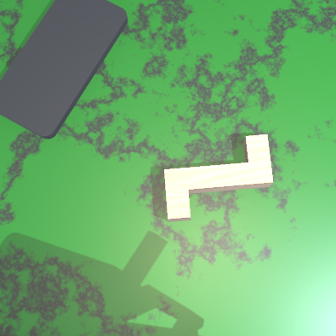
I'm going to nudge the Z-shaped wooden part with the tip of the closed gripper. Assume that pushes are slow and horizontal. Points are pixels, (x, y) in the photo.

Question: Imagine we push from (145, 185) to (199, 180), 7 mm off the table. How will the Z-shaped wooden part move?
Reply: It slides along with almost no turn.
